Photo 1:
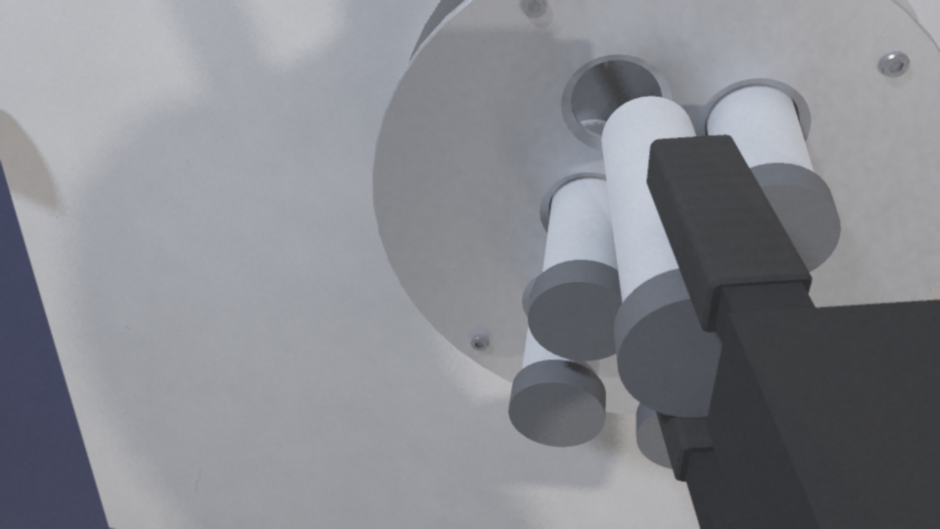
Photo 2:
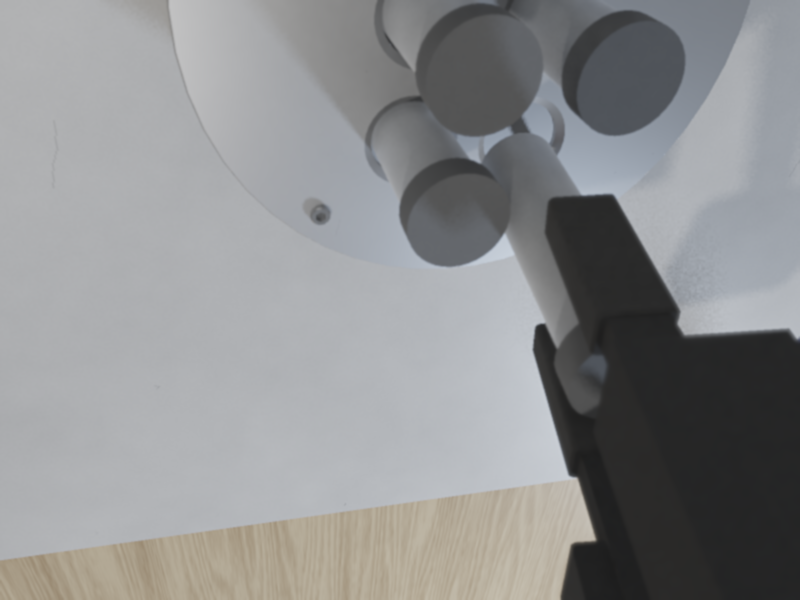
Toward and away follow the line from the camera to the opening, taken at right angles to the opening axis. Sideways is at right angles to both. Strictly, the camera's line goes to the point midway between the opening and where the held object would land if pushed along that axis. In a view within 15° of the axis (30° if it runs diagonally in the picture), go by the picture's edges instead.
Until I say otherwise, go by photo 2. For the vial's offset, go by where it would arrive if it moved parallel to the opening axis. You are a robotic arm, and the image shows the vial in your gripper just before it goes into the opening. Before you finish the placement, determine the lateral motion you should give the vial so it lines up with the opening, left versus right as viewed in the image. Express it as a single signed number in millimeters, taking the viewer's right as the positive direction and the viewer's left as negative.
+5 mm

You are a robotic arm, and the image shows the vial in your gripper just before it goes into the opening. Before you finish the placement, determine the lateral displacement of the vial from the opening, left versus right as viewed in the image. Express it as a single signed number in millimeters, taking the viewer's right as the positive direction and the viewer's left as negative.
-5 mm

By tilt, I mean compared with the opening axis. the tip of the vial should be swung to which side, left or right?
left

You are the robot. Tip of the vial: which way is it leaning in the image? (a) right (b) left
a

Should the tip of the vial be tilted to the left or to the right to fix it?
The tip should be tilted to the left.

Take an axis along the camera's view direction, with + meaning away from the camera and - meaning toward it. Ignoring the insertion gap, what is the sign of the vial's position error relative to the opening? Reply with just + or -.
-

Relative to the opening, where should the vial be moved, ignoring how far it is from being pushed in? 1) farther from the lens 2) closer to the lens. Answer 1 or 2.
1
